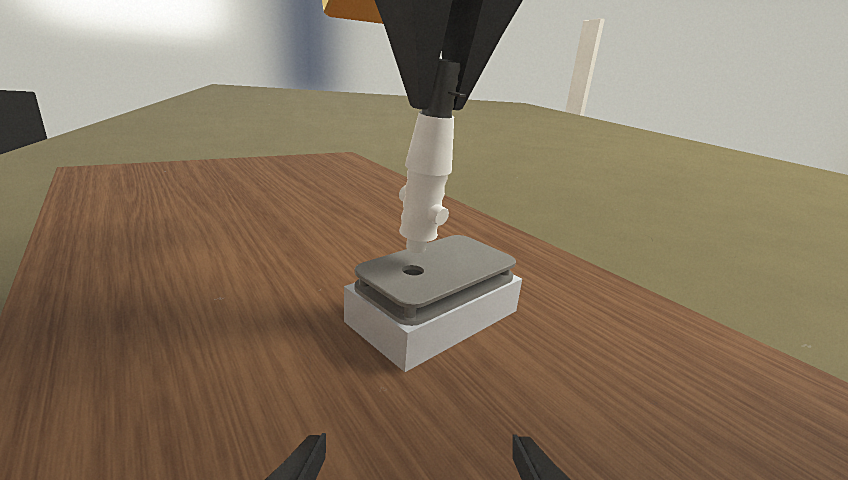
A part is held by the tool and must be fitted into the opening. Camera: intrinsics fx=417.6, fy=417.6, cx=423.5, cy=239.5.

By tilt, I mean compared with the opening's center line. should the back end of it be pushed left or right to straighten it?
left
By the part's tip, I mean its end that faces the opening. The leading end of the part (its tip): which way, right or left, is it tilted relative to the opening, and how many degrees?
Left, 4°
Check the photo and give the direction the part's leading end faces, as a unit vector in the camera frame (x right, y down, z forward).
[-0.14, 0.88, 0.45]
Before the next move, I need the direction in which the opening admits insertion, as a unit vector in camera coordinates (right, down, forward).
[-0.08, 0.92, 0.39]
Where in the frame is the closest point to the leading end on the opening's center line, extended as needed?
(414, 254)
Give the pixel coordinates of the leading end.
(415, 248)
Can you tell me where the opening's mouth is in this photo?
(413, 270)
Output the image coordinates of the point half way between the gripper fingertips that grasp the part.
(436, 109)
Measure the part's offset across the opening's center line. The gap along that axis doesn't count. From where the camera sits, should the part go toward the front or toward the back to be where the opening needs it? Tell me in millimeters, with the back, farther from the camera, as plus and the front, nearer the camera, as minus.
-6.5 mm
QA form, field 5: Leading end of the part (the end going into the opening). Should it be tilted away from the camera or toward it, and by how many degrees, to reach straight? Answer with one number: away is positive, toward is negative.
-4°
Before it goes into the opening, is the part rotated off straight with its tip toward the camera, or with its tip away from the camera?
It's rotated with its tip away from the camera.
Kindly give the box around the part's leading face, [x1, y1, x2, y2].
[406, 243, 425, 253]
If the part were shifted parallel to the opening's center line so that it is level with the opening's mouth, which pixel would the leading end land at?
(414, 263)
